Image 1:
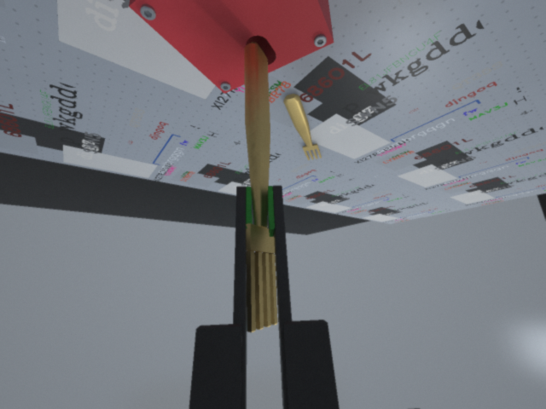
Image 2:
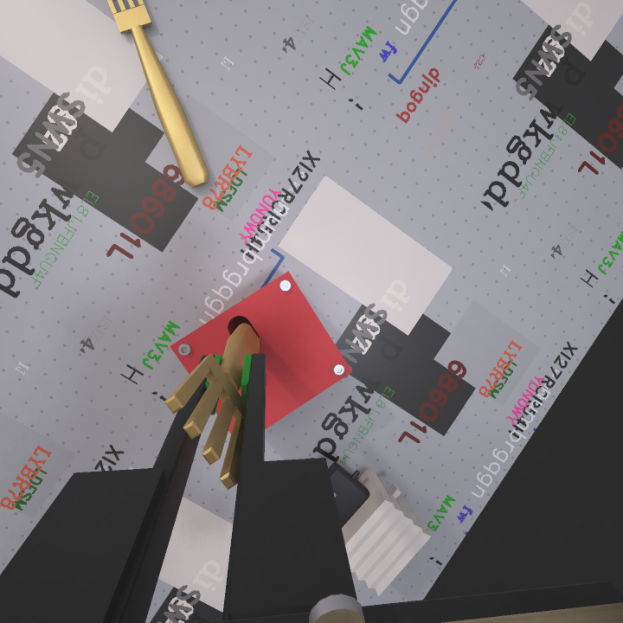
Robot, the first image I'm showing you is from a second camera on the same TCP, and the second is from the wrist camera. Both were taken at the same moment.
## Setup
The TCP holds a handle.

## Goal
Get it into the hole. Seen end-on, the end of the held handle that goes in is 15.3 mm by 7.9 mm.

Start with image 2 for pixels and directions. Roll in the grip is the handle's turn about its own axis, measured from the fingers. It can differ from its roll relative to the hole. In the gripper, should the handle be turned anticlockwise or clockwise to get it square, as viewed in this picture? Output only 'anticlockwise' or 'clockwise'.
clockwise
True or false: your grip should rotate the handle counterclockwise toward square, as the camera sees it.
False
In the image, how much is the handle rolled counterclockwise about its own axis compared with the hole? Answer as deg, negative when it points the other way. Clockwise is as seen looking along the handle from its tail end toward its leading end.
0
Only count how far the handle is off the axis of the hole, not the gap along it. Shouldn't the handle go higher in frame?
Yes
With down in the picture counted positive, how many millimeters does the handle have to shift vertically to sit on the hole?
-1 mm
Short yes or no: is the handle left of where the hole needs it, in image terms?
No
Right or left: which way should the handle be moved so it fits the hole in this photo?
left
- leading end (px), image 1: [256, 49]
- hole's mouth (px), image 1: [261, 51]
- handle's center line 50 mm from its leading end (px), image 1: [258, 134]
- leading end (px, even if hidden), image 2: [249, 335]
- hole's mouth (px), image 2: [243, 333]
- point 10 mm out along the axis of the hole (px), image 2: [242, 335]
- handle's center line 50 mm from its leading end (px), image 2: [241, 353]
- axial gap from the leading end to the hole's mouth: 0 mm
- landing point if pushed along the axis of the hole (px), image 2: [249, 335]
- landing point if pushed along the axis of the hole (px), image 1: [256, 49]
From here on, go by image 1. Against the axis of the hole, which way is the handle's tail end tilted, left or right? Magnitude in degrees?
0°
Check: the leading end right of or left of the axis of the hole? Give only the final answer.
left
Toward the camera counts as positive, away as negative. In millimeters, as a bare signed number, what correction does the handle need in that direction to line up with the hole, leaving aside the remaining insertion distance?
-1
